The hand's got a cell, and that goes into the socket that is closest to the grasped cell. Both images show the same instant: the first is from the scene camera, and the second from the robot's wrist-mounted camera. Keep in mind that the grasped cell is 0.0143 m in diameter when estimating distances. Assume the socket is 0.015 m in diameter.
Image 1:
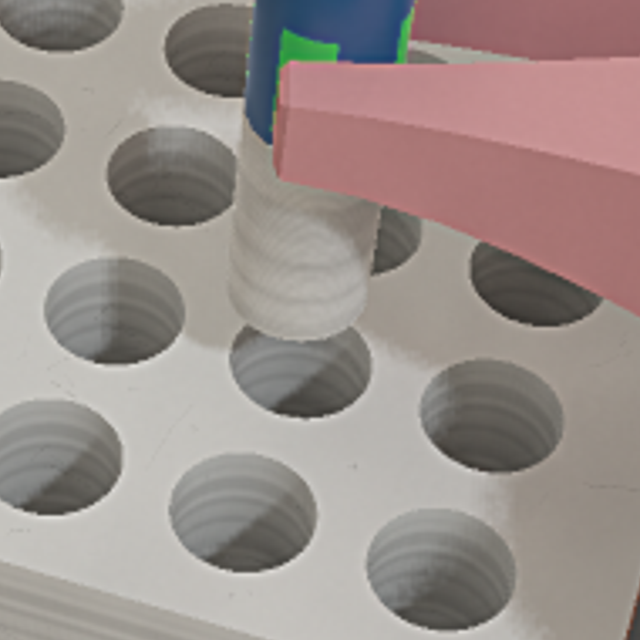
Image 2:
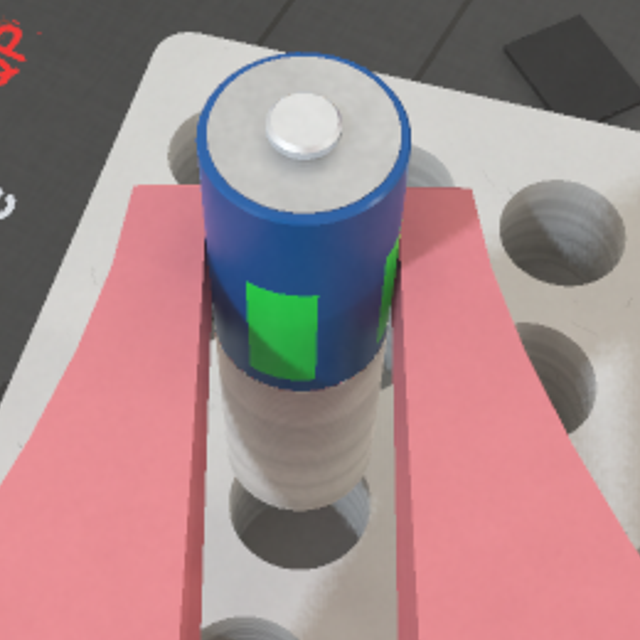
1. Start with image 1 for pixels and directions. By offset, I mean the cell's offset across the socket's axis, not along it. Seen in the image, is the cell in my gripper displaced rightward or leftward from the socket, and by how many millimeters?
Leftward, 1.5 mm

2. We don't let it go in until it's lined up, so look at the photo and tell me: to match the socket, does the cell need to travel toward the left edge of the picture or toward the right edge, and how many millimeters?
Toward the right edge, 1.5 mm

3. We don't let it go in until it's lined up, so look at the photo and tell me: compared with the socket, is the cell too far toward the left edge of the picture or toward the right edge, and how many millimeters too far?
Toward the left edge, 1.5 mm
